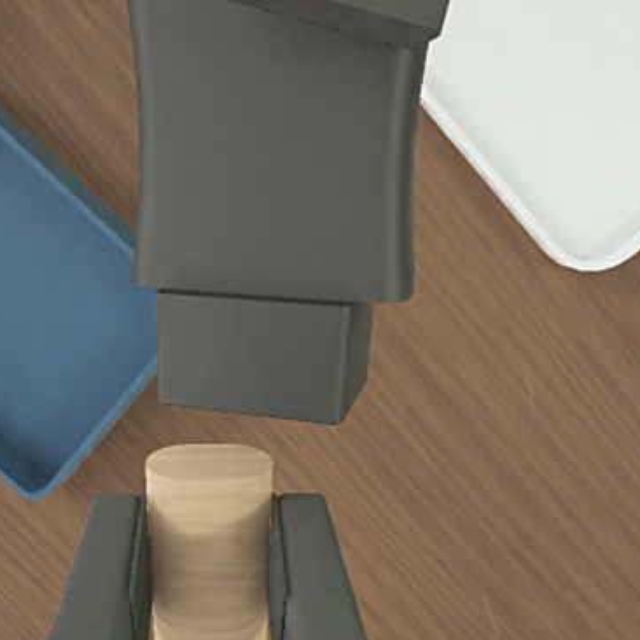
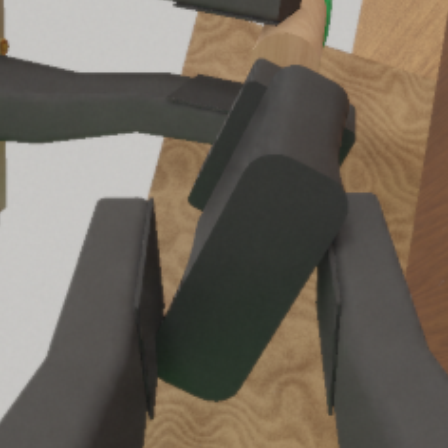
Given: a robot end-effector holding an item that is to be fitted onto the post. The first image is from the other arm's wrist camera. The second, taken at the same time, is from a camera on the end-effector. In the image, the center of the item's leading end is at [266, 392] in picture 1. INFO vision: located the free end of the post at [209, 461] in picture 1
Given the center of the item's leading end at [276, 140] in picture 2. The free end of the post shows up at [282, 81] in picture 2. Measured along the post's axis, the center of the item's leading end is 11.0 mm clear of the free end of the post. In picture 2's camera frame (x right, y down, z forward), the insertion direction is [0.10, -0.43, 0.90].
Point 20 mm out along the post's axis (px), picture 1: [207, 333]

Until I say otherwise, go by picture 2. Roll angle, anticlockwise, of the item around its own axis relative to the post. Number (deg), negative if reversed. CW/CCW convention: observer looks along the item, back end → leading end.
-20

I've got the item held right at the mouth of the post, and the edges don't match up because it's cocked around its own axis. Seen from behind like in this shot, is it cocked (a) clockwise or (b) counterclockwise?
a
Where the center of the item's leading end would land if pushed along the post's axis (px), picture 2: [280, 122]

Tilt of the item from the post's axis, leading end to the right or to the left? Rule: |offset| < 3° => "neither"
neither

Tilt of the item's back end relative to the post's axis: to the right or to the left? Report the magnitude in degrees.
0°
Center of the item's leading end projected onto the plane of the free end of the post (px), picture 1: [264, 459]

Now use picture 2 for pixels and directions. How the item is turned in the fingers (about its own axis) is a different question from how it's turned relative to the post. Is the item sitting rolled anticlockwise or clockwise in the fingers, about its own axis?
Clockwise
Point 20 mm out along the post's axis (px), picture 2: [274, 111]

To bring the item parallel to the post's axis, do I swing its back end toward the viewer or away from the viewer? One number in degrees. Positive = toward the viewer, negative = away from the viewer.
0
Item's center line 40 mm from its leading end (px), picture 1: [276, 87]
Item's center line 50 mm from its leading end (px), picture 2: [248, 260]

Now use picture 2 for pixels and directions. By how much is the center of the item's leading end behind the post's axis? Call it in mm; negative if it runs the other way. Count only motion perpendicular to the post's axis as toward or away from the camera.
9

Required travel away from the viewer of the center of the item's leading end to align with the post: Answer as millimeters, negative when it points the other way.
-9

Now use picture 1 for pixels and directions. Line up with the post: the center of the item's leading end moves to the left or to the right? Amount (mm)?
Left, 9 mm

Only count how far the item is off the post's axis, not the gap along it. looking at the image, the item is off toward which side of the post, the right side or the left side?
the right side
